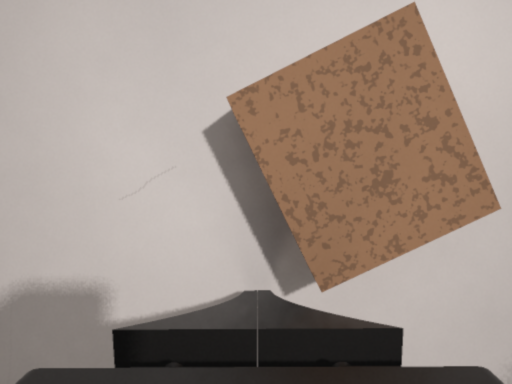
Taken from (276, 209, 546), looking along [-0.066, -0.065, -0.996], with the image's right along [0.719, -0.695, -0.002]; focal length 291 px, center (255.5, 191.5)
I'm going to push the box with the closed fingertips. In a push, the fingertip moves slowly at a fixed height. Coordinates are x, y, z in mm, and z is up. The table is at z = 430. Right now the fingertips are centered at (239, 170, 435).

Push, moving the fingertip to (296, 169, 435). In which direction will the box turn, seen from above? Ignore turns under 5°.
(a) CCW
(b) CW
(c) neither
a
